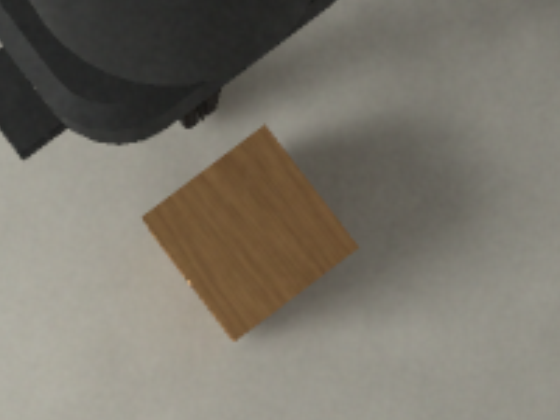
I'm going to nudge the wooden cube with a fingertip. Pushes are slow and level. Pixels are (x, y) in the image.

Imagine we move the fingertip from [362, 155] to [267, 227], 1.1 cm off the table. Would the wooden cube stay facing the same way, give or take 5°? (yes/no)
yes

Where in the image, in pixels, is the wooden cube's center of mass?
[247, 240]
